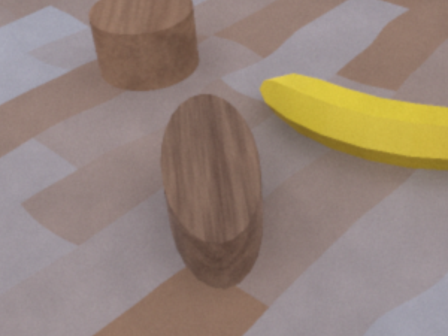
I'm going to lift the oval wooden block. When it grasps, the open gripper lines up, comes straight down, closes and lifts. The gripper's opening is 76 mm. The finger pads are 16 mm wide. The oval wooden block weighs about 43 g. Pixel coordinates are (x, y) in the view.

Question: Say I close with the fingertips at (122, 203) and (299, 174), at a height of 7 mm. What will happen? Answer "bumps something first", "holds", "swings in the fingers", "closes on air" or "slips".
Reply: holds
